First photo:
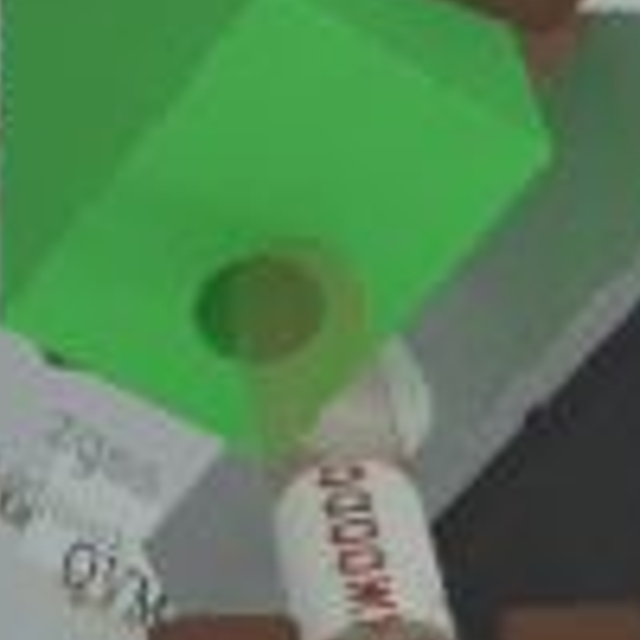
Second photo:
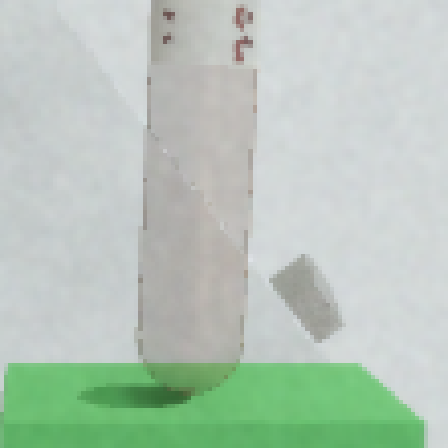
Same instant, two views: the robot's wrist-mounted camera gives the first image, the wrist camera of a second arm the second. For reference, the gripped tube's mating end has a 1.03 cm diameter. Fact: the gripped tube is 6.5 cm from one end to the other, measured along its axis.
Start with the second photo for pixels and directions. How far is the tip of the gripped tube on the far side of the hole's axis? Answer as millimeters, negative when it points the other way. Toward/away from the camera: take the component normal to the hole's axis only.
1.2
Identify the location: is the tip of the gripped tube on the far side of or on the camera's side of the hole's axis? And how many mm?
1.2 mm to the far side
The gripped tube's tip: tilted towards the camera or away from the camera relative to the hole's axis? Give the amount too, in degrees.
1° away
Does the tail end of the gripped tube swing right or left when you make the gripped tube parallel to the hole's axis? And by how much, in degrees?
2° left
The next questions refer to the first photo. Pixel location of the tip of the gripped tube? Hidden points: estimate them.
(288, 264)
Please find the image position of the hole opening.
(258, 311)
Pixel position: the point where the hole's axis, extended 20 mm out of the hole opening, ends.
(281, 468)
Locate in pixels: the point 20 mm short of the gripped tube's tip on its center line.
(323, 415)
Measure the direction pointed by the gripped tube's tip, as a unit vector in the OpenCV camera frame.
[-0.14, -0.51, 0.85]
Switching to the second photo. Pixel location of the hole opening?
(135, 396)
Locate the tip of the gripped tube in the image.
(188, 392)
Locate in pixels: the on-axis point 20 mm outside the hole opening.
(135, 190)
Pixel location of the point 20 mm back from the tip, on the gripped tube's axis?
(197, 188)
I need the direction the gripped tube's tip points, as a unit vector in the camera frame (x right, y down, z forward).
[-0.04, 0.99, 0.12]
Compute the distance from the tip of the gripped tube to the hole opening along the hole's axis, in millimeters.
0.2
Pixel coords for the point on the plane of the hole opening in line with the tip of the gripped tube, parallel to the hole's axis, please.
(188, 394)
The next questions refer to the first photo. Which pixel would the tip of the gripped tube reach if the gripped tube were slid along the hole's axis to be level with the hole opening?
(288, 263)
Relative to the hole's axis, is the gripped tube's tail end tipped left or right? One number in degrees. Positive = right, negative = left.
2
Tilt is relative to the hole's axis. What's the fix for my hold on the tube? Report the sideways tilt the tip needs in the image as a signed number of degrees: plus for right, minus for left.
2°
